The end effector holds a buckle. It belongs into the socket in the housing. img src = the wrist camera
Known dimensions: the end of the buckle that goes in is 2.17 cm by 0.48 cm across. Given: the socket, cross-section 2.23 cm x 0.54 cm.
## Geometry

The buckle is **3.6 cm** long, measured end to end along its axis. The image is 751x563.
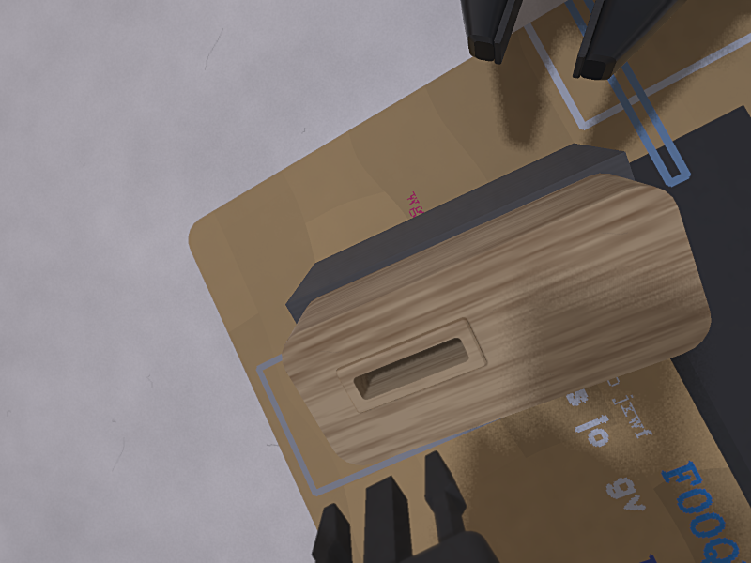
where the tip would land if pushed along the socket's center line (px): (394,403)
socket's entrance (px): (409,369)
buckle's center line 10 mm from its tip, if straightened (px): (382,548)
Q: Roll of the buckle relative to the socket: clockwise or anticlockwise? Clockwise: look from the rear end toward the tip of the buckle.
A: anticlockwise
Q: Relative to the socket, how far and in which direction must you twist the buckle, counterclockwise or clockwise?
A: Twist it 4.4° clockwise.
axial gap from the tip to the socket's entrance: 23.7 mm
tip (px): (386,491)
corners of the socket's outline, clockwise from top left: (351,378), (459,335), (470,360), (364,401)
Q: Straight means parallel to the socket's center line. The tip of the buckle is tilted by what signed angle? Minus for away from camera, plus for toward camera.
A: -5.1°
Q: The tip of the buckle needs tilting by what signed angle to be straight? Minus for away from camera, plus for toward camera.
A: +5.1°
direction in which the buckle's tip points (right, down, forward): [0.00, -0.24, 0.97]
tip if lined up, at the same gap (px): (407,450)
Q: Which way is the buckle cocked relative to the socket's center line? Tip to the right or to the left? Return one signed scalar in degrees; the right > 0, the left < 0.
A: -4.4
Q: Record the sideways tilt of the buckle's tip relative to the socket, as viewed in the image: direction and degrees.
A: Left, 4.4°
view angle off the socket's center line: 28.9°
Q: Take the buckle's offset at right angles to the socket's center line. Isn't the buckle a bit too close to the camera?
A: No
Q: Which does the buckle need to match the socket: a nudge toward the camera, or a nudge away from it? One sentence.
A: It needs a nudge toward the camera.
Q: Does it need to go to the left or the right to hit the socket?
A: right
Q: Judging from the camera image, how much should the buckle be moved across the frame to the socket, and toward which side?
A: 2.6 mm toward the right
